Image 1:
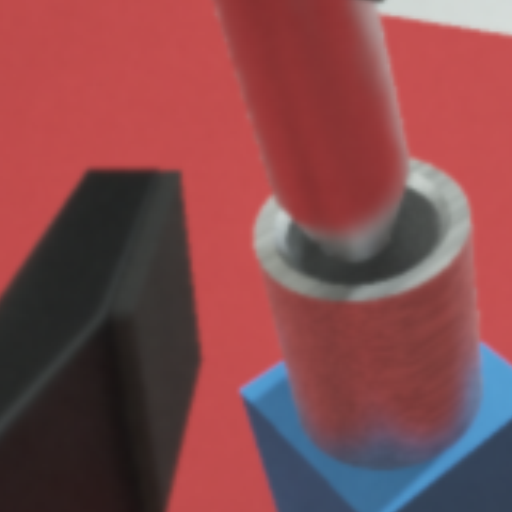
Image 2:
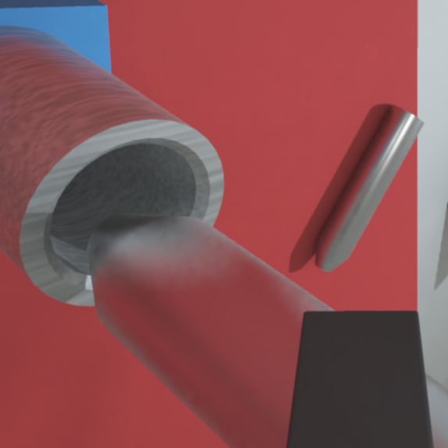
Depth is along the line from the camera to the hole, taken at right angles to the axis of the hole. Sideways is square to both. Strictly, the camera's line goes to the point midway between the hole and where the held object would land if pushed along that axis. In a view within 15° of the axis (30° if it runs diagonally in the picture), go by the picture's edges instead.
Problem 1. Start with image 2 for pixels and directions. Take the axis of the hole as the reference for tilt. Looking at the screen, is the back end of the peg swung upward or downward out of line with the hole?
upward
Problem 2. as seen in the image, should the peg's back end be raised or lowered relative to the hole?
it should be lowered.
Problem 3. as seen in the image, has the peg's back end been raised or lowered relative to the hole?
it's been raised.
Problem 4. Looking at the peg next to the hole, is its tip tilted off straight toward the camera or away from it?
Its tip is tilted off away from the camera.
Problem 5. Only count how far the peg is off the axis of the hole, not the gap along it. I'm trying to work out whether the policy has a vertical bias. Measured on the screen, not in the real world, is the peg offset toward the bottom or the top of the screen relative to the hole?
Bottom
